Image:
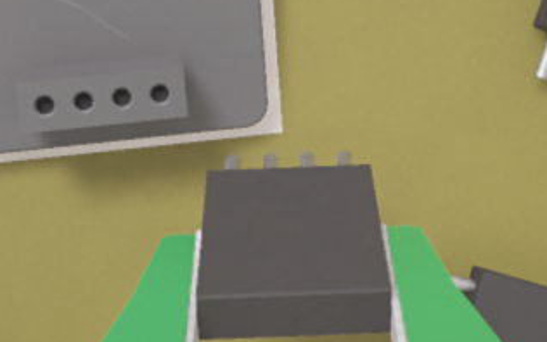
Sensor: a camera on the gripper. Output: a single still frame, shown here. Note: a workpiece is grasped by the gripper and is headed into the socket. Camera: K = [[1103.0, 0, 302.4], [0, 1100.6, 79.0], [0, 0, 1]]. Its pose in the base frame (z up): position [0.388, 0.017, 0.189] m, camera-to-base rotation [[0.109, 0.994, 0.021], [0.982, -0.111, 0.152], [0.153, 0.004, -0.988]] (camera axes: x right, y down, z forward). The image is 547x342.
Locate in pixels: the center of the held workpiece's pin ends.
[288, 158]

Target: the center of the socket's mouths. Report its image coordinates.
[102, 100]

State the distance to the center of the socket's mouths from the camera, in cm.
15.0 cm

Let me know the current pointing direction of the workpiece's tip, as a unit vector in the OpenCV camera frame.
[-0.03, -0.43, 0.90]

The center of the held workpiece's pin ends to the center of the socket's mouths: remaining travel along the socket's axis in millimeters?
Hard to tell from nearly end-on: about 0 to 11 mm. A look from the side would help.

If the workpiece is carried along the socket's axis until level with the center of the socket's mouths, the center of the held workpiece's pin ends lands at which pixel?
[286, 155]

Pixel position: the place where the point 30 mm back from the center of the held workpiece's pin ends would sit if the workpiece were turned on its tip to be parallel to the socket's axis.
[330, 230]

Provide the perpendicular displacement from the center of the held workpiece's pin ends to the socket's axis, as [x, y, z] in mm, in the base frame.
[-10.5, -24.1, 2.1]

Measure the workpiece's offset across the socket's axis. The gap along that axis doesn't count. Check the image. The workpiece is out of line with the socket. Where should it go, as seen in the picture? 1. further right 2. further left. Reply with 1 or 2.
2

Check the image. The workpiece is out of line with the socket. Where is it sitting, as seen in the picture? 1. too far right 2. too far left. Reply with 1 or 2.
1

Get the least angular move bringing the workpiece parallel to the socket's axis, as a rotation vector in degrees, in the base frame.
[-9, -13, 2]

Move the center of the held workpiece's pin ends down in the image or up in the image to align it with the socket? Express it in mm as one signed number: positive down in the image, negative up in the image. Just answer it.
-8.8

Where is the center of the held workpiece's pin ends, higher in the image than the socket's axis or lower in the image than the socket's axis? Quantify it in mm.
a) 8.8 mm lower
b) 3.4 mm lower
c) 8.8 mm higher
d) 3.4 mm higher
a

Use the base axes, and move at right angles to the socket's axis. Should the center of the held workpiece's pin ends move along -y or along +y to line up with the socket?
-y

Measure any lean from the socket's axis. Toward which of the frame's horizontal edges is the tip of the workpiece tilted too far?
Toward the top edge

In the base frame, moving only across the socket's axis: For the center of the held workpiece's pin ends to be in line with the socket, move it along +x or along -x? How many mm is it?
-x, 10.5 mm

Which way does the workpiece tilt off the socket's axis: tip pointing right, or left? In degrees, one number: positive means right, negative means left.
8

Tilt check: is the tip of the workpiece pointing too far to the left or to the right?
right

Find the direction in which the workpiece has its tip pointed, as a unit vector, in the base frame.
[-0.41, 0.16, -0.90]
